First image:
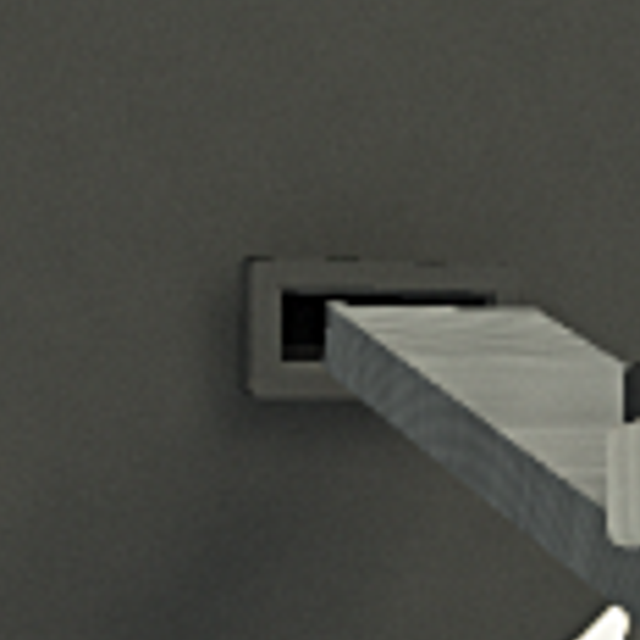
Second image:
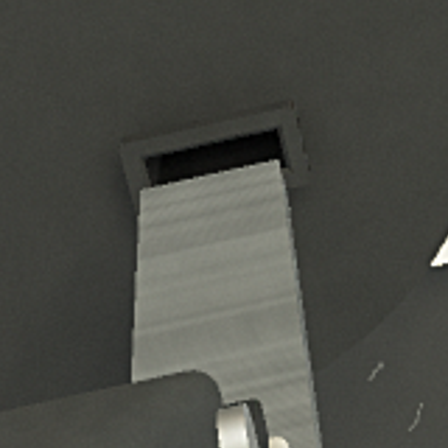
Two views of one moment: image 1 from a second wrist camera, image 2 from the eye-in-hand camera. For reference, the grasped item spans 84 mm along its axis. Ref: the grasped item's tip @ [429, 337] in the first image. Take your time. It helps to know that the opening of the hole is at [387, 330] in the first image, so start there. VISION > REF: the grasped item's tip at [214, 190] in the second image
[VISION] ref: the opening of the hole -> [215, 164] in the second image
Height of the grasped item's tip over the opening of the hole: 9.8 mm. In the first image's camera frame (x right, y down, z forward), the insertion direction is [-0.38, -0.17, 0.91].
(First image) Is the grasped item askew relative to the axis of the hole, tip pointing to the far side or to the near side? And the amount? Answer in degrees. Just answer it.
1° to the near side
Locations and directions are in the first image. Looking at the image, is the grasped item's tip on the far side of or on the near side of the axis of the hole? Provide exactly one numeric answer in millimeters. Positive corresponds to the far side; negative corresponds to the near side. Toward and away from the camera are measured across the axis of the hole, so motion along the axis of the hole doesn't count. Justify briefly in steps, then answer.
The first image: tip at [429, 337], hole at [387, 330]
The second image: tip at [214, 190], hole at [215, 164]
Let g be the gap along the axis, d the offset away from the first image's camera, and s the offset downward in the first image
s ≈ 0.1 mm
In the first image it looks 3.5 mm out along the axis: 0.34 g + 0.94 d = 3.5
In the second image it looks 3.3 mm out along the axis: 0.33 g - 0.19 d + 0.93 s = 3.3
Solving: g = 9.8 mm, d = 0.2 mm
Answer: 0.2
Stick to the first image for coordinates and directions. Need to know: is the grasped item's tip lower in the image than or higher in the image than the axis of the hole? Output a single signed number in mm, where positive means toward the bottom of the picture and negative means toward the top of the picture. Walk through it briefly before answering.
Tip at [429, 337], hole at [387, 330]
Gap along the axis ≈ 9.8 mm
Pushed straight in, it lands at [388, 332]
Its miss has a component of 1.5 px toward the bottom of the picture
Scale that way ≈ 12.09 px/mm
Offset = 1.5 / 12.09 = 0.1 mm
Answer: 0.1
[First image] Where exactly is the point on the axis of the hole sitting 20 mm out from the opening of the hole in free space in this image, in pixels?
[475, 342]
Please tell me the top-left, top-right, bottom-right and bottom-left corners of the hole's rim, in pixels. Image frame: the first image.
[283, 293], [489, 298], [486, 366], [282, 362]
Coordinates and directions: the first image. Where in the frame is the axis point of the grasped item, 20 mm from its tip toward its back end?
[522, 403]
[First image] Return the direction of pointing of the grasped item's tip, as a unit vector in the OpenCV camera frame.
[-0.37, -0.36, 0.86]
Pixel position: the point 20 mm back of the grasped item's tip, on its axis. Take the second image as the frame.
[218, 281]
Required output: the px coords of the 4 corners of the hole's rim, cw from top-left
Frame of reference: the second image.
[143, 160], [277, 130], [286, 169], [153, 199]
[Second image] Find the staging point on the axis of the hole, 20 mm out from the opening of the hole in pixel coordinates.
[211, 219]
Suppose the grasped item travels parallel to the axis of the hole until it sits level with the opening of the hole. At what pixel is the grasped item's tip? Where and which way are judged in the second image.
[216, 165]
